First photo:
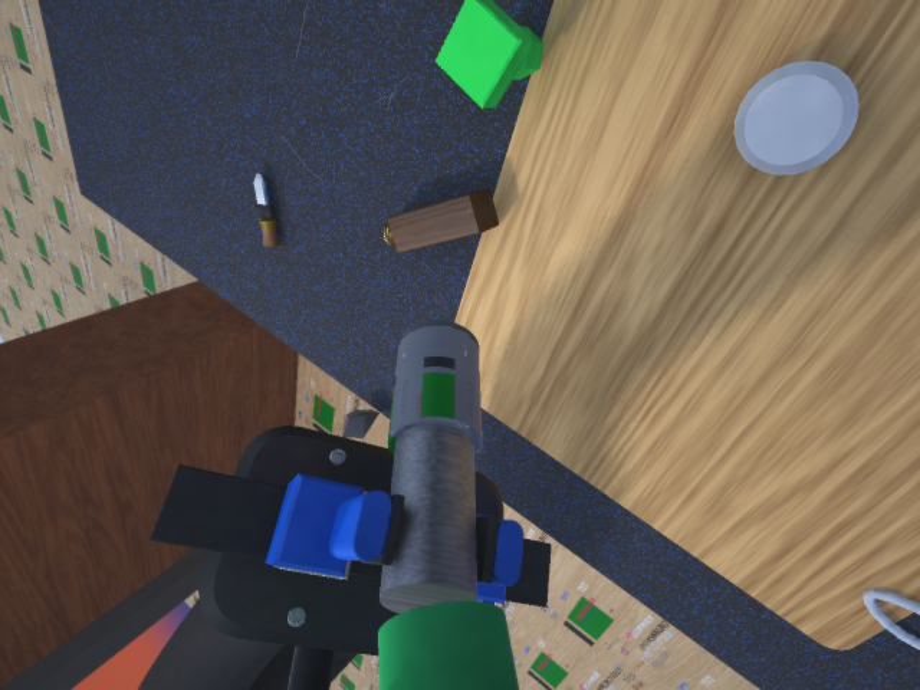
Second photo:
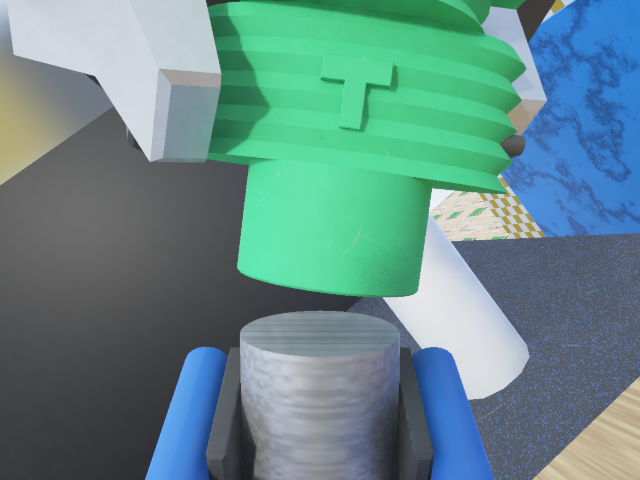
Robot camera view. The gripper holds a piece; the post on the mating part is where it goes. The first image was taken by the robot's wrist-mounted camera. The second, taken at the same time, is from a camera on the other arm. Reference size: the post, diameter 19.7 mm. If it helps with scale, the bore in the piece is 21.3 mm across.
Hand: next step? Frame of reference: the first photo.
Swing the piece's rear end 8° to the left, pivoting on its leading end. Move the piece 2.8 mm to the left and 4.3 mm further from the camera. Then push it straight on.
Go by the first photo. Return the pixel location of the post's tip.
(428, 601)
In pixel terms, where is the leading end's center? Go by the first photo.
(442, 624)
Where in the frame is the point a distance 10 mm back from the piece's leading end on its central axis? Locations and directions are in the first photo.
(448, 686)
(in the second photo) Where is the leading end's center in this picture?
(327, 279)
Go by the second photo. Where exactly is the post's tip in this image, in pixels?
(319, 330)
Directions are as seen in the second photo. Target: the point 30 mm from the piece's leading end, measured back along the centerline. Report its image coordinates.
(356, 50)
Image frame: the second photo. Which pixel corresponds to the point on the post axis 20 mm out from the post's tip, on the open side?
(319, 168)
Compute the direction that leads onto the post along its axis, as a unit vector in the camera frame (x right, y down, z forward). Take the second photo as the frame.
[0.00, 0.99, 0.12]
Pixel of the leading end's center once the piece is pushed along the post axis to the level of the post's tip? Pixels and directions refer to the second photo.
(327, 319)
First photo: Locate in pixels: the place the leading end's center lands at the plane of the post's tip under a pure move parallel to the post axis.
(443, 593)
